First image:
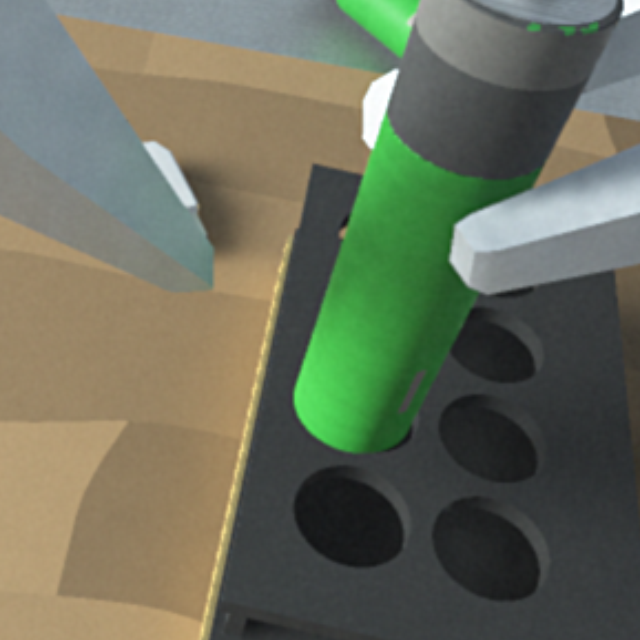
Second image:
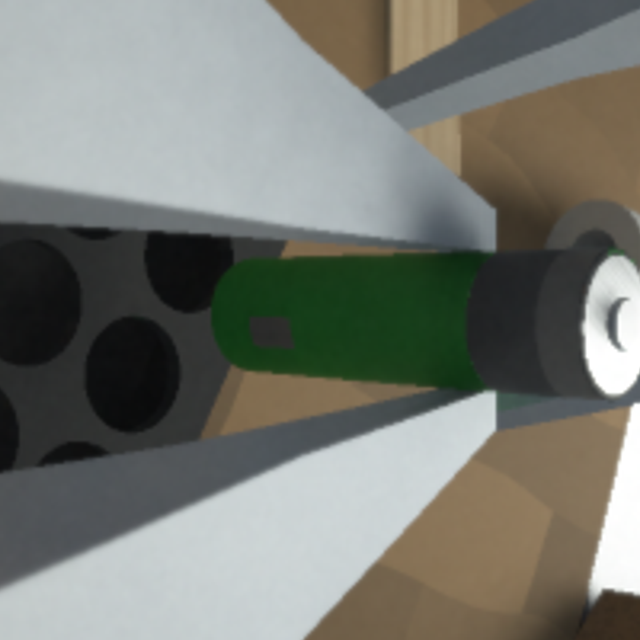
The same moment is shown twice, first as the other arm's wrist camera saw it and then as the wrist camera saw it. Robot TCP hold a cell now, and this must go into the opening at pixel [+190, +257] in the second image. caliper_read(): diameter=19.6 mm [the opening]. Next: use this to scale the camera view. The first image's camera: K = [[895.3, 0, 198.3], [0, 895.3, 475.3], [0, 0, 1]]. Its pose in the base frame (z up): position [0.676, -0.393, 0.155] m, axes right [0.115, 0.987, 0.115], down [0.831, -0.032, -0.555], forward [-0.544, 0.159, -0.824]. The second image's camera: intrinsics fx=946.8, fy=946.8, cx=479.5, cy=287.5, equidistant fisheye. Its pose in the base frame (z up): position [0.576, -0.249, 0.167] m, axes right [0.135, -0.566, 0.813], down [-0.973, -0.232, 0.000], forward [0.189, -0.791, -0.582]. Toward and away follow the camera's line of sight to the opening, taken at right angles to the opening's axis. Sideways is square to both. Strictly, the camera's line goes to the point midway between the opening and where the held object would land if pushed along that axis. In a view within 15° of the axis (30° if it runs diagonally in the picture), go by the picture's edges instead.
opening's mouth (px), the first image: (352, 514)
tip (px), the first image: (352, 406)
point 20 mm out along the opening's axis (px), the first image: (387, 443)
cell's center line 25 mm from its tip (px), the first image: (401, 287)
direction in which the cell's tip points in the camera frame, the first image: [-0.11, 0.56, 0.82]
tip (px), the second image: (253, 314)
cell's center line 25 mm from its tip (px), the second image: (367, 318)
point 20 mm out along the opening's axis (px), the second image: (265, 254)
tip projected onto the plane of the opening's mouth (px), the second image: (191, 312)
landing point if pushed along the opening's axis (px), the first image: (327, 467)
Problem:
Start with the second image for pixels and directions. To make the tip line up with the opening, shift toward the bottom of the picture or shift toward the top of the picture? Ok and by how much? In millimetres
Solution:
9.7 mm up
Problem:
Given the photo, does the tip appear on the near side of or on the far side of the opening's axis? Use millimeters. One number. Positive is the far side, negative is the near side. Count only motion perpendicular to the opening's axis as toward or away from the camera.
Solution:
0.1
